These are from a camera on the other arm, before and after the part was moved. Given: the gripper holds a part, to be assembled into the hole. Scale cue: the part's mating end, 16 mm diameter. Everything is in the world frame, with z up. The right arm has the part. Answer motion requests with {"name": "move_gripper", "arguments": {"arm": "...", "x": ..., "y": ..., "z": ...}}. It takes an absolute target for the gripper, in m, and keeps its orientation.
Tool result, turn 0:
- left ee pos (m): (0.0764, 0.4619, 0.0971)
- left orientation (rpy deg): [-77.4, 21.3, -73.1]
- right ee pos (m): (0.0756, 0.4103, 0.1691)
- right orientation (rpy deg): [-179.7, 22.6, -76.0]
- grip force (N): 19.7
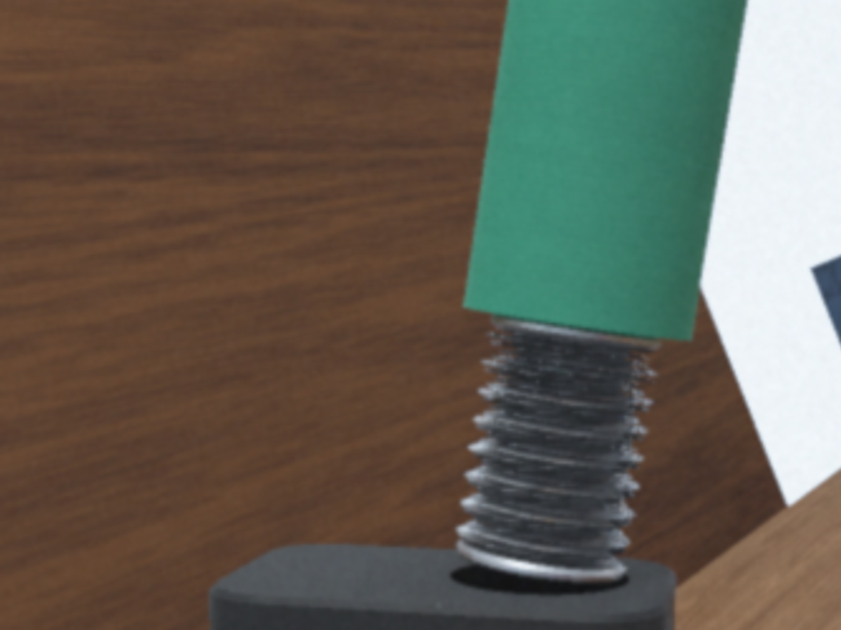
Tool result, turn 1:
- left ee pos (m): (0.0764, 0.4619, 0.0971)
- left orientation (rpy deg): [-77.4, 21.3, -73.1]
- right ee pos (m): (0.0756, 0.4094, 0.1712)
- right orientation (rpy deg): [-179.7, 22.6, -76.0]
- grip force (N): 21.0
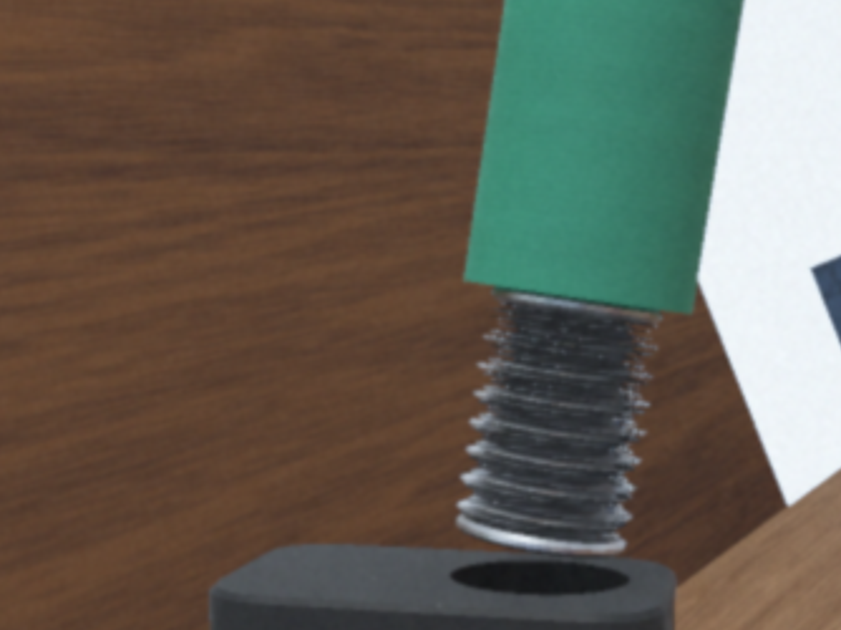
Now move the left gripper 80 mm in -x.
{"name": "move_gripper", "arguments": {"arm": "left", "x": -0.0036, "y": 0.4619, "z": 0.0971}}
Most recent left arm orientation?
[-77.4, 21.3, -73.1]
